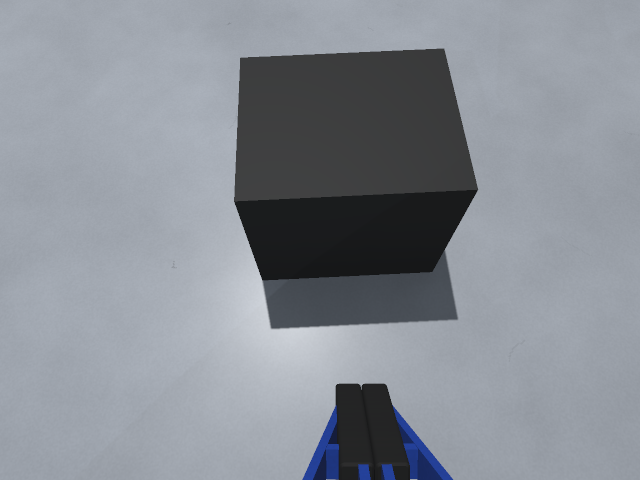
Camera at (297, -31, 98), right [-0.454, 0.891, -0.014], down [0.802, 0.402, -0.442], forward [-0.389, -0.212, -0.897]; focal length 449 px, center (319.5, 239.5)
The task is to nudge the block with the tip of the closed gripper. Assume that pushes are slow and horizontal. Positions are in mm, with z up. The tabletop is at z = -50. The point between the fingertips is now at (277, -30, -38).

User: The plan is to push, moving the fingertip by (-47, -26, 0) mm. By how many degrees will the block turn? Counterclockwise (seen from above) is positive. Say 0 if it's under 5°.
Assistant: 0

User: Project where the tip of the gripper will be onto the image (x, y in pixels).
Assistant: (347, 231)

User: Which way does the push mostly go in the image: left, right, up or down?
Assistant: up

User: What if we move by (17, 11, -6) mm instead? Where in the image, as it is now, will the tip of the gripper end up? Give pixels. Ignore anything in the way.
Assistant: (371, 474)

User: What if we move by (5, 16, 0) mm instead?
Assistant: (407, 443)
